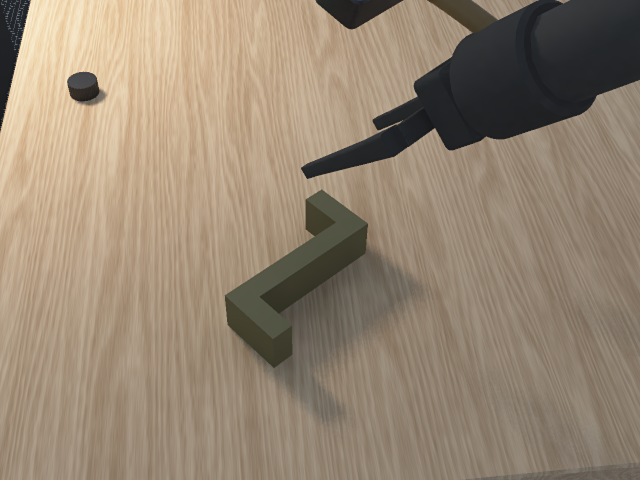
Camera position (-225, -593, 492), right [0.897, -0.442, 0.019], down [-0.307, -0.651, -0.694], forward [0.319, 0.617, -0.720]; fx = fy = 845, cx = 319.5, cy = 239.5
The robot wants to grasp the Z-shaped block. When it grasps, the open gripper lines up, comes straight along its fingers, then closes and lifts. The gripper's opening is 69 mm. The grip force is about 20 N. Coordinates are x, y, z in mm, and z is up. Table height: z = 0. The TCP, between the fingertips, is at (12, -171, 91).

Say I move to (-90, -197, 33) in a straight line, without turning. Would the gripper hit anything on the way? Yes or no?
No
